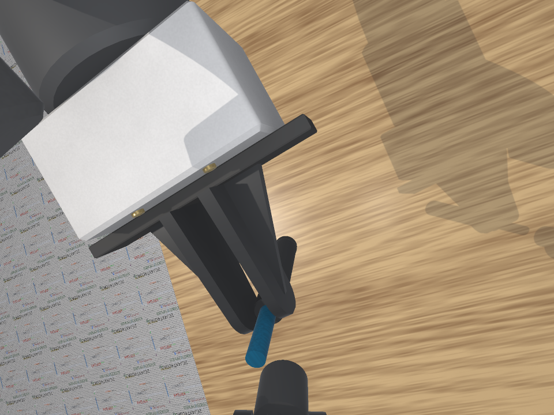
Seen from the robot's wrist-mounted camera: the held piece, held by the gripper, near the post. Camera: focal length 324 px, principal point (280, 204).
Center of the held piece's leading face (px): (283, 380)
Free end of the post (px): (255, 359)
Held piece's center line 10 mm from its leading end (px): (281, 404)
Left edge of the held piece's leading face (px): (260, 375)
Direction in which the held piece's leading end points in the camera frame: [0.07, -0.20, 0.98]
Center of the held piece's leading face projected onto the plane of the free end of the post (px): (285, 367)
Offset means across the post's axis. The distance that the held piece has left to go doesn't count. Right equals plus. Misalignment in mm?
10.7 mm
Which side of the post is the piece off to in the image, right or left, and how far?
Right, 10.7 mm
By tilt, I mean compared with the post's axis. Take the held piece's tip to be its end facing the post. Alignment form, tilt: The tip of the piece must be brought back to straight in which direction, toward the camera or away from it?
The tip must be brought back 6.5° toward the camera.
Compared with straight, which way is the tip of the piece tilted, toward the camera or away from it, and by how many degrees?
Away from the camera, 6.5°
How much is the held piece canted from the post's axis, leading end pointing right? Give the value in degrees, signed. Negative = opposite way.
-2.5
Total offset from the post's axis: 10.7 mm
